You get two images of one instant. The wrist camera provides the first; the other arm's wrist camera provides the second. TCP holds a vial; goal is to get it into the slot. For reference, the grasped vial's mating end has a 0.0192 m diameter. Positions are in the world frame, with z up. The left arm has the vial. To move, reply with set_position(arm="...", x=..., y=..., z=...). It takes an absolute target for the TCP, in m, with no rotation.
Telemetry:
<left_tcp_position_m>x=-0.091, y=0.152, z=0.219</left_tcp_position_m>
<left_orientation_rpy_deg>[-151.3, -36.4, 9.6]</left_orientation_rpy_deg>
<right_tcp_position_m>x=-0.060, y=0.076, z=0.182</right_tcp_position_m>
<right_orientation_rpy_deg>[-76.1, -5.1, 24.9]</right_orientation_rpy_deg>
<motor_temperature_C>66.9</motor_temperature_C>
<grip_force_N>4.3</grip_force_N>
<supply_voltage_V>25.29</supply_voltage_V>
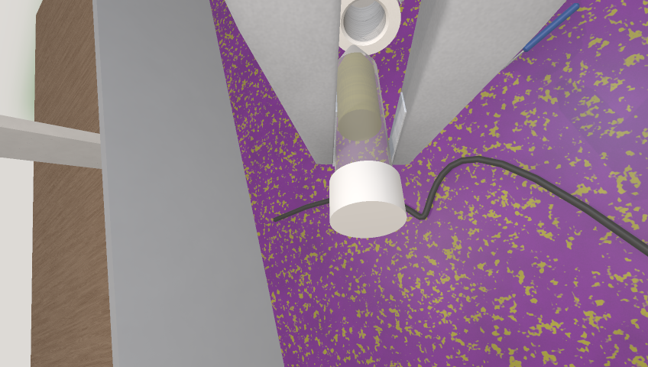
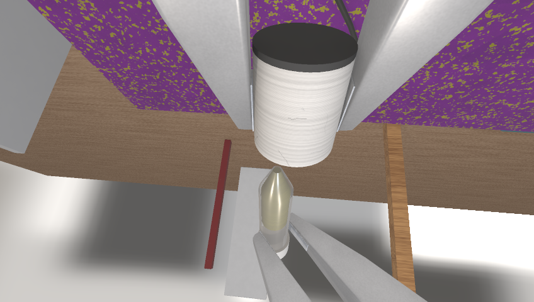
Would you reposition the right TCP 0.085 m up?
set_position(arm="right", x=-0.060, y=0.076, z=0.267)
